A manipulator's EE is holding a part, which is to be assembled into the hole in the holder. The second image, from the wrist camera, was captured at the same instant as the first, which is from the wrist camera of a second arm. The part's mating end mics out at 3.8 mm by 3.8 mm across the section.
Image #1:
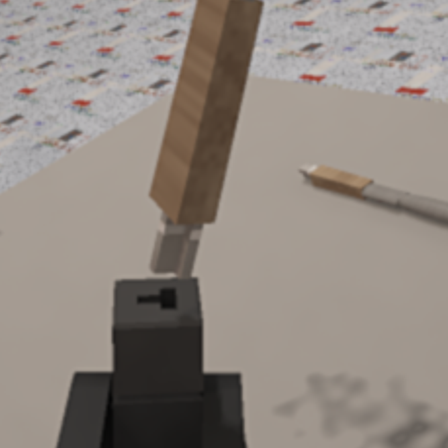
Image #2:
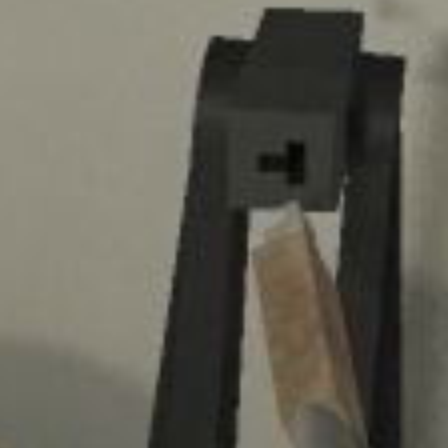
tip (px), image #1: (166, 270)
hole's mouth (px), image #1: (157, 299)
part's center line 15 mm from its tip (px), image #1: (198, 138)
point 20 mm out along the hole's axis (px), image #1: (155, 125)
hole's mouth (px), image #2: (282, 163)
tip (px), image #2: (285, 226)
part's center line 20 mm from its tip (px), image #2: (310, 355)
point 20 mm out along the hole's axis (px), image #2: (246, 283)
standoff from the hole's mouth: 5.1 mm
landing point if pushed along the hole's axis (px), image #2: (293, 197)
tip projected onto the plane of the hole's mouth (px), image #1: (167, 315)
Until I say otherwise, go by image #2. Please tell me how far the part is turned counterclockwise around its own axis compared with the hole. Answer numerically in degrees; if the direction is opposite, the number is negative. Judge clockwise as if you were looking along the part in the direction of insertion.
26
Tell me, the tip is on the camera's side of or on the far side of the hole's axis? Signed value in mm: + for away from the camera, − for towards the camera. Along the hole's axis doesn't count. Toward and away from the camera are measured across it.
2.9
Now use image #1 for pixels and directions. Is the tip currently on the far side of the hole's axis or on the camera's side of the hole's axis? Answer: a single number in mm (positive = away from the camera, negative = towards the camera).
-3.3
